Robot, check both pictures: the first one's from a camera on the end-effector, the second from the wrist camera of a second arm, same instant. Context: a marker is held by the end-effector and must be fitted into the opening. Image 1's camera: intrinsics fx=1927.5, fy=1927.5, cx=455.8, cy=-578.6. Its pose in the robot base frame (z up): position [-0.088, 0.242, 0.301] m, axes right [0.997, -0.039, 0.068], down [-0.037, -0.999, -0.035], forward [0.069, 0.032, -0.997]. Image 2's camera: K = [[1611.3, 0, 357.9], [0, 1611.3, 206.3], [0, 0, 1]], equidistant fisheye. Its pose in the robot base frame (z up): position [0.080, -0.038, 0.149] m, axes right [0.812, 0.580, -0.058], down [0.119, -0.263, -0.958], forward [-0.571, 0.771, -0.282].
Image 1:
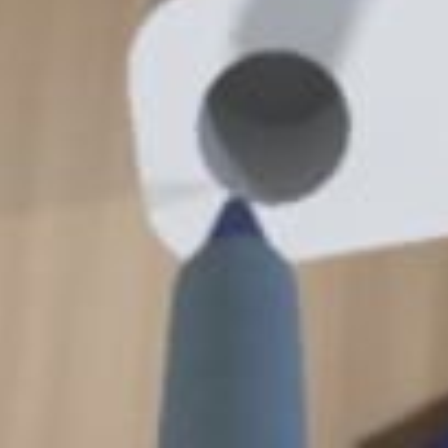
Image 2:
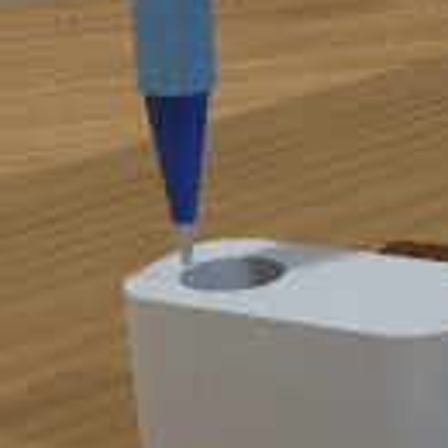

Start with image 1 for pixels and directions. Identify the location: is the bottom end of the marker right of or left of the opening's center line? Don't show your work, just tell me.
left
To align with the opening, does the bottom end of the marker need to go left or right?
right
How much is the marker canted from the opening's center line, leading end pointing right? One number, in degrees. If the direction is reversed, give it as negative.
-2
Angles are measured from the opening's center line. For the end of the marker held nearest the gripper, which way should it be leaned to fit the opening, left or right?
left
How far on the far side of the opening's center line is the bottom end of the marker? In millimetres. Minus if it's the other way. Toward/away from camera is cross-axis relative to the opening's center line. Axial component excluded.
7.0
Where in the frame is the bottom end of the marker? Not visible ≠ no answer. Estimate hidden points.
(236, 191)
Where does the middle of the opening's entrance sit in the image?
(273, 127)
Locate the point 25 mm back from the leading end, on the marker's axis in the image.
(235, 273)
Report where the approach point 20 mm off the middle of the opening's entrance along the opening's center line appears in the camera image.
(269, 186)
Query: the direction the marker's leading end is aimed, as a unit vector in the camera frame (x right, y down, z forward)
[-0.11, 0.04, 0.99]
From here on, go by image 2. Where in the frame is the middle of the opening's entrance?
(232, 273)
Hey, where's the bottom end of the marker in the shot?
(186, 264)
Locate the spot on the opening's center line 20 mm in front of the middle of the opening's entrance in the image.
(222, 163)
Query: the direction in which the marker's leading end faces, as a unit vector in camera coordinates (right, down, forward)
[0.03, 0.95, 0.31]
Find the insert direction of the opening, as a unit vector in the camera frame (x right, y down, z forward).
[0.06, 0.96, 0.28]
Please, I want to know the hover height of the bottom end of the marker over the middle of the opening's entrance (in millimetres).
3.0
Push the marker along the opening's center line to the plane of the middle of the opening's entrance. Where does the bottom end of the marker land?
(188, 280)
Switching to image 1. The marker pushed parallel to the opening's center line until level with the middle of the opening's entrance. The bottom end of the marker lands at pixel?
(237, 182)
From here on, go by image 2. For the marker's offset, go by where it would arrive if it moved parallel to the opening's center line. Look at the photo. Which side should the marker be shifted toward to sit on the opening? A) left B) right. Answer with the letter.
B
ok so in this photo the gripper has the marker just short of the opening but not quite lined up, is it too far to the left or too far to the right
too far to the left
